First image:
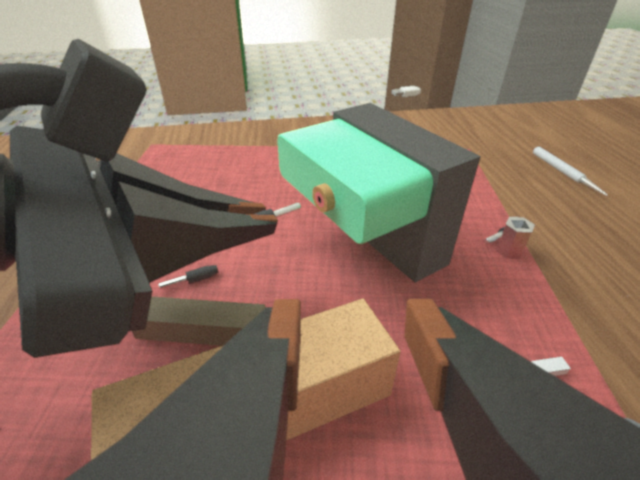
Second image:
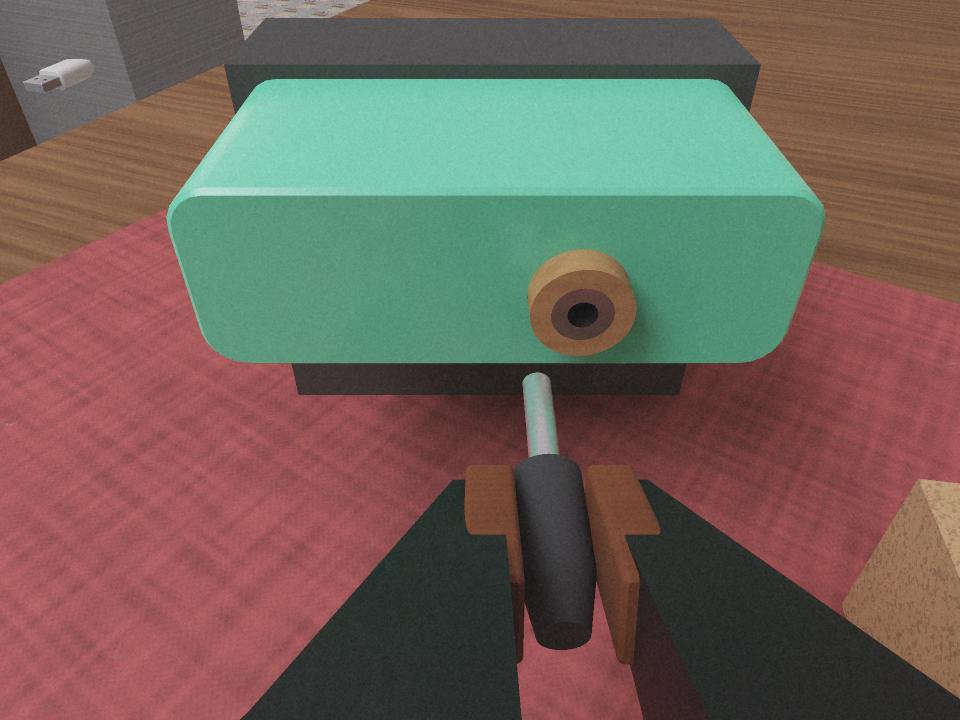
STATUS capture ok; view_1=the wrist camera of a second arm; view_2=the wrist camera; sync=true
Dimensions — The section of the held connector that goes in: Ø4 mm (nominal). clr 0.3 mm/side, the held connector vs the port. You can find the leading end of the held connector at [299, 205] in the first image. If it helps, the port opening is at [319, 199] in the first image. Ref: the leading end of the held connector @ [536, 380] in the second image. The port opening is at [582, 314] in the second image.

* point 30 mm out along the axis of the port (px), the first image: [273, 216]
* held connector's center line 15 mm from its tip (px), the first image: [277, 213]
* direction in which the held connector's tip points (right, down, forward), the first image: [0.84, -0.35, 0.42]
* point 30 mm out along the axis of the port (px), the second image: [612, 468]
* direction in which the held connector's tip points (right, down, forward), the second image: [-0.01, -0.64, 0.76]
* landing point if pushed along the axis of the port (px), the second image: [532, 341]
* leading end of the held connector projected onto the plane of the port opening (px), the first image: [312, 201]
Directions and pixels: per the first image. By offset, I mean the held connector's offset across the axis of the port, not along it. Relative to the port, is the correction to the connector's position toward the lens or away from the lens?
Toward the lens
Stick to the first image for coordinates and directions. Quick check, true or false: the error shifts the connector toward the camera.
False
